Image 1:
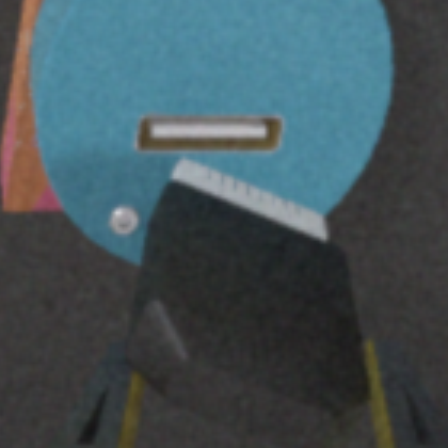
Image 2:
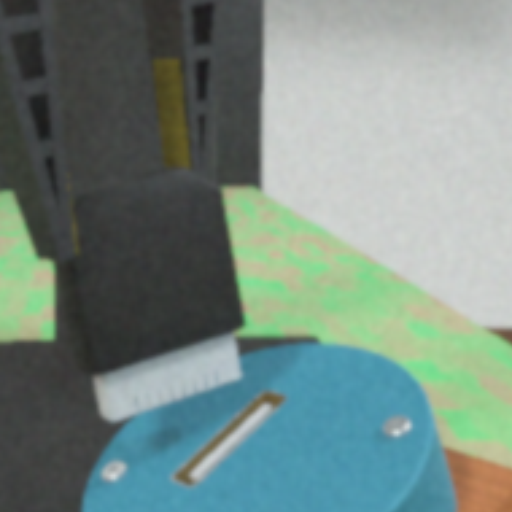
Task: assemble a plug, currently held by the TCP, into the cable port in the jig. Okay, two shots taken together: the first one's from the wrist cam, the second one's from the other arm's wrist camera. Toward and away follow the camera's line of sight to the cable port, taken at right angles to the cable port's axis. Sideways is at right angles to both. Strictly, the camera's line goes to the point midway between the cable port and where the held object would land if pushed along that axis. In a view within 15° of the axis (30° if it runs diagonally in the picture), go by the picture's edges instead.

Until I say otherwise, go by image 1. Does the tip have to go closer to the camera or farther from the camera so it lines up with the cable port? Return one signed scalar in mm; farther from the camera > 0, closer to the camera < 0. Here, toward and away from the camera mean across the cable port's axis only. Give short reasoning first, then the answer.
Image 1: tip at (246, 201), cable port at (211, 133)
Image 2: tip at (172, 395), cable port at (230, 437)
Let g be the gap along the axis, d the offset away from image 1's camera, and s the offset to the right in image 1
s ≈ -0.3 mm
In image 1 it looks 15.1 mm out along the axis: 0.52 g + 0.85 d = 15.1
In image 2 it looks 13.8 mm out along the axis: 0.82 g + 0.23 d - 0.53 s = 13.8
Solving: g = 14.1 mm, d = 9.2 mm
=> -9.2

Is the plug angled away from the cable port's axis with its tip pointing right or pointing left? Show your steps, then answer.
Tip at (246, 201)
30 mm back along its center line: (247, 308)
If it were straight, that would be at (298, 299)
The difference has a component of 49.7 px left
At about 6.07 px/mm, that's 49.7 / 6.07 = 8.2 mm
Its rear end leans asin(8.2 / 30) = 16° that way, so its tip points right
=> Right

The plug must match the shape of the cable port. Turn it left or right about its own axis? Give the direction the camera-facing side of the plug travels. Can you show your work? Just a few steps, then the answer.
Across its tip, its midline runs from (174, 171) to (318, 231)
Matched to the cable port, that would run from (168, 189) to (323, 213)
So it's rolled about 14° right
=> Left

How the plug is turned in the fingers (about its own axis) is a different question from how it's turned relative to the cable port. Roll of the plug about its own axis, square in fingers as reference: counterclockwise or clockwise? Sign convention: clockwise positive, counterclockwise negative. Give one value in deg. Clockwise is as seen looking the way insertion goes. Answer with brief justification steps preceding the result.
Across its tip, its midline runs from (174, 171) to (318, 231)
Square in the fingers, that would run from (167, 202) to (325, 200)
So it's rolled about 24° clockwise
=> 24
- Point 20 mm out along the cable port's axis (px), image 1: (237, 182)
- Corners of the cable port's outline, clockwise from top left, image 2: (170, 478), (265, 390), (288, 397), (192, 487)
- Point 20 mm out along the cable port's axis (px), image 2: (200, 368)
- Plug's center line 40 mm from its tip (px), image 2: (137, 224)
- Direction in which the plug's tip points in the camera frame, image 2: [0.17, 0.89, 0.43]
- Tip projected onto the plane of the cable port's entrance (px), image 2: (194, 442)
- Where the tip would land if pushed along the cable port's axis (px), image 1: (227, 165)

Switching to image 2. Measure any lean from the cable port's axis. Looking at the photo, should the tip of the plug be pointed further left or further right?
It should be pointed further right.

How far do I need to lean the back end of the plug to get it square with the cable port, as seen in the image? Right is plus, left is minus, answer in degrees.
-13°
